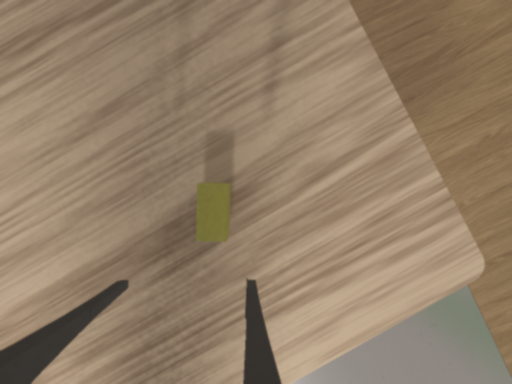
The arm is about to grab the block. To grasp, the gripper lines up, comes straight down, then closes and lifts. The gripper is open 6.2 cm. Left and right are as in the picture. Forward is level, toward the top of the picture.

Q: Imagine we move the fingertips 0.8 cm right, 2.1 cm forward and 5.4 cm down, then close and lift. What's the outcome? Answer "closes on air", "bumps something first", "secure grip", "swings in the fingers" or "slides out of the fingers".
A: secure grip

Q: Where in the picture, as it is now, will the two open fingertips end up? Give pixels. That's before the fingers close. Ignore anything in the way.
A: (174, 225) and (259, 224)
